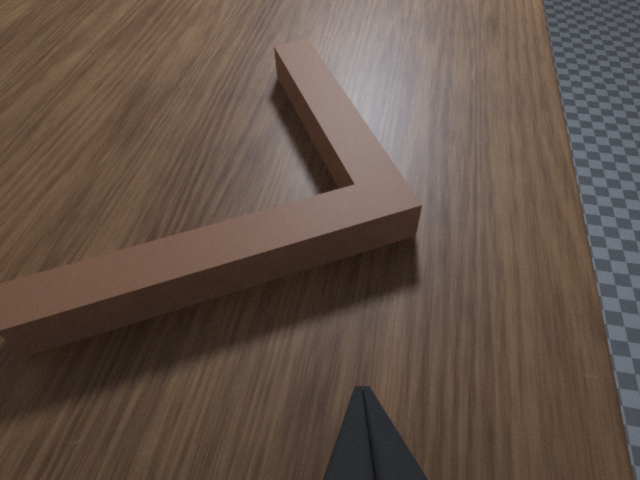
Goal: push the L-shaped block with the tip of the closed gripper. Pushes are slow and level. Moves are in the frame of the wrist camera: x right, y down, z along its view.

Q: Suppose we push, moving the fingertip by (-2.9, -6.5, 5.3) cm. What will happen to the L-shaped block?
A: It slides along with almost no turn.

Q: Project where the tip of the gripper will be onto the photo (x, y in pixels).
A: (286, 210)

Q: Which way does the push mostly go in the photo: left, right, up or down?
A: up

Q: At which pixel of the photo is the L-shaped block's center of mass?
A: (276, 187)

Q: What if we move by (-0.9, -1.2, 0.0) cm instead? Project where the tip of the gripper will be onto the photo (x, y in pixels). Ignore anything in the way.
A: (336, 357)

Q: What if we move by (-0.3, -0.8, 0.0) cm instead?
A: (353, 369)

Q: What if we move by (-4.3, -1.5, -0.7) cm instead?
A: (232, 350)

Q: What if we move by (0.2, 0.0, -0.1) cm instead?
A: (366, 391)
